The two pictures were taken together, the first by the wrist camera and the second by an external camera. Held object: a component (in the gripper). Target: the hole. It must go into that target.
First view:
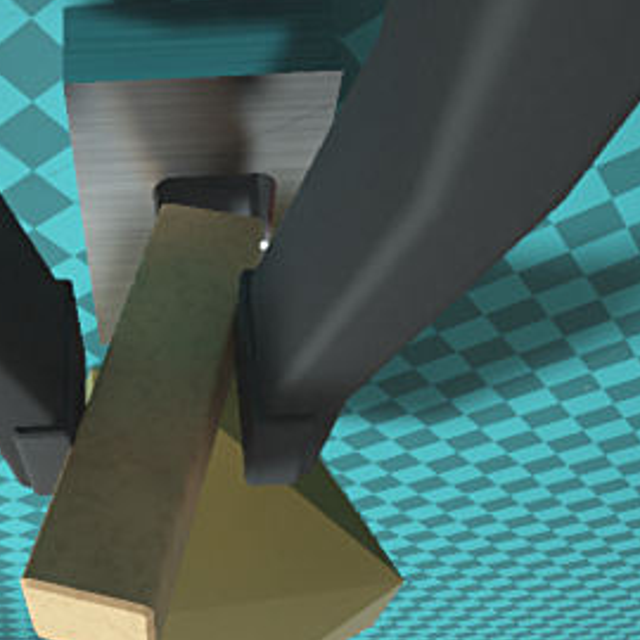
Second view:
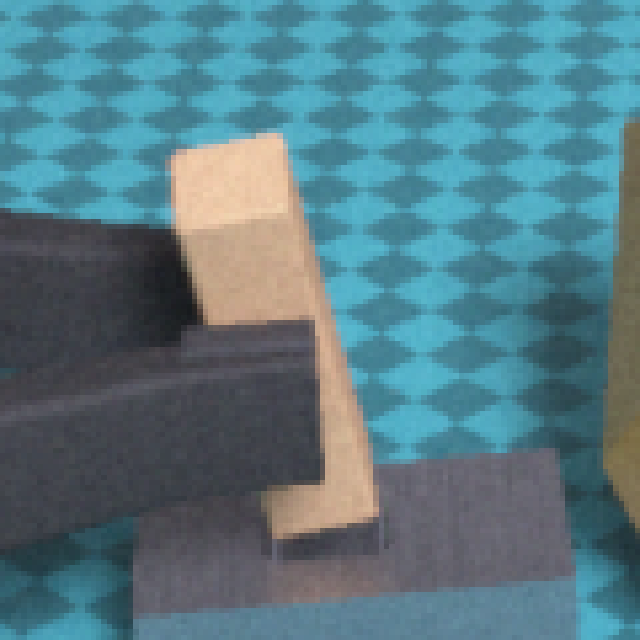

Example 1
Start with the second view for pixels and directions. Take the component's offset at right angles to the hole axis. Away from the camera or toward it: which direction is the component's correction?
Away from the camera.
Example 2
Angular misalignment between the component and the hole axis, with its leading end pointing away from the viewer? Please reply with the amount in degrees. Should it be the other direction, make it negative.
17
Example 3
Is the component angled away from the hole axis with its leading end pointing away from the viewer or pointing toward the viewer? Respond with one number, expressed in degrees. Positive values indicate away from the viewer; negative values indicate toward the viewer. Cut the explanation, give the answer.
17
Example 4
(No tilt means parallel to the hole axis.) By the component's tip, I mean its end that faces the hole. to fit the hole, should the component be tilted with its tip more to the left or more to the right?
left
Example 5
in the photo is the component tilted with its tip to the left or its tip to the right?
right
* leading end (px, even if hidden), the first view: (211, 246)
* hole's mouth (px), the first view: (213, 217)
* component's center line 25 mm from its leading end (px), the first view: (174, 361)
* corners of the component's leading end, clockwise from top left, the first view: (167, 203), (260, 218), (252, 287), (167, 272)
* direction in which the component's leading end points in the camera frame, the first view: [0.25, -0.81, 0.53]
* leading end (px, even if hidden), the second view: (321, 491)
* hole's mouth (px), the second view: (325, 523)
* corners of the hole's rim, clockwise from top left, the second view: (264, 497), (383, 487), (388, 550), (266, 561)
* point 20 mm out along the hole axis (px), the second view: (318, 412)
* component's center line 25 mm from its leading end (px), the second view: (289, 384)
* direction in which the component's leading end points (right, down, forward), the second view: [0.07, 0.72, 0.69]
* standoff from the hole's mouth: 0.63 cm
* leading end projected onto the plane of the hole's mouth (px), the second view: (324, 526)
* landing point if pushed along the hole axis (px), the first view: (208, 216)
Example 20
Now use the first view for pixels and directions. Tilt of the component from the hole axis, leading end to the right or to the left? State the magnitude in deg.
16 degrees right
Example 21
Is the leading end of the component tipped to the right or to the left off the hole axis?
right
